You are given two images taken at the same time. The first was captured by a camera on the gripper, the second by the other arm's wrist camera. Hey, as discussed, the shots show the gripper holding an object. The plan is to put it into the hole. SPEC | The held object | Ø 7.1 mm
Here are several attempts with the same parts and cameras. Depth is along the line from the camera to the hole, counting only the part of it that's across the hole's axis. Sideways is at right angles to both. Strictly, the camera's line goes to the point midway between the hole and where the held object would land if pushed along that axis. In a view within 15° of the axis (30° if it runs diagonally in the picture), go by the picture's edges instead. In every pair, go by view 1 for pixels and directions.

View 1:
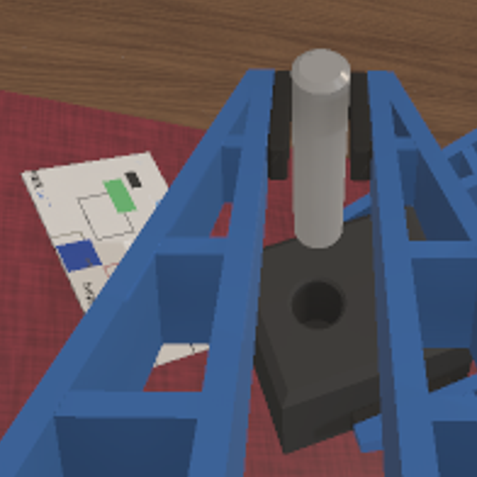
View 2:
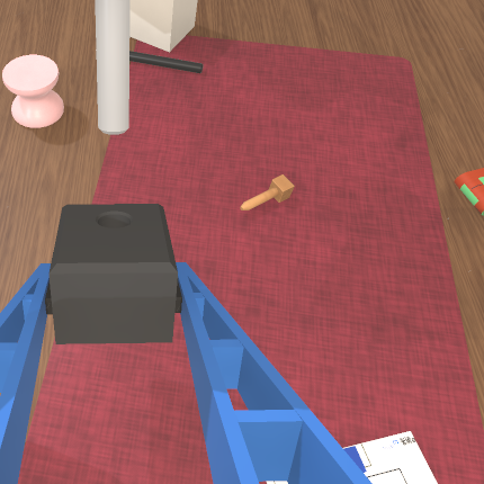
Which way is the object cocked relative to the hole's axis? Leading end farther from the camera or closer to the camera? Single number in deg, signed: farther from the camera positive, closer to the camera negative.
0.0

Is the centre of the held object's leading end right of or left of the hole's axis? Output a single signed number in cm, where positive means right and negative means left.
0.0

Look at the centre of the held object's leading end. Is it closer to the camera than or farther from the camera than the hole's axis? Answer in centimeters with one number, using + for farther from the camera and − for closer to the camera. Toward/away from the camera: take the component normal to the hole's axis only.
0.0
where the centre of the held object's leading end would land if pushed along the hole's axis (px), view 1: [316, 302]
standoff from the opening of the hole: 2.3 cm

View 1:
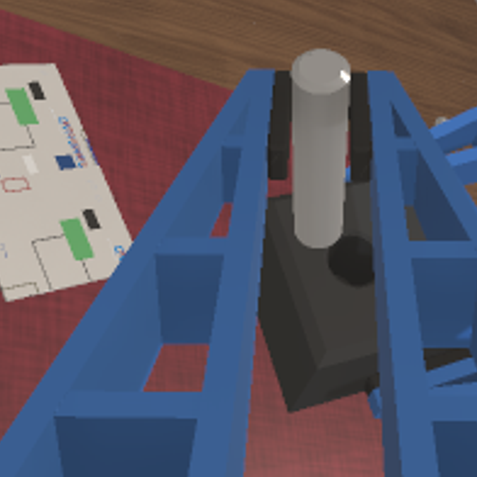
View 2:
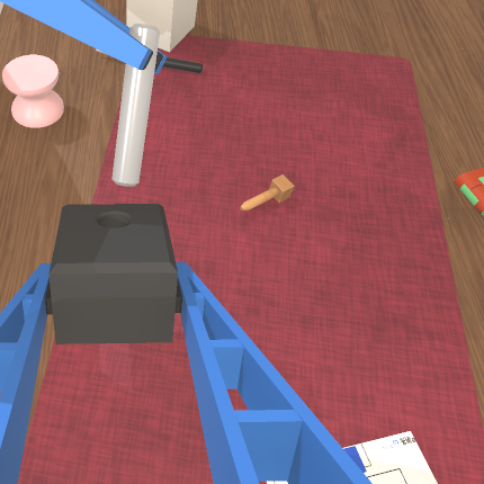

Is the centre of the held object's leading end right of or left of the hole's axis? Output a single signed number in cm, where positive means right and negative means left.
-0.7
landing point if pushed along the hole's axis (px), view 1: [308, 251]
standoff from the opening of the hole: 0.7 cm
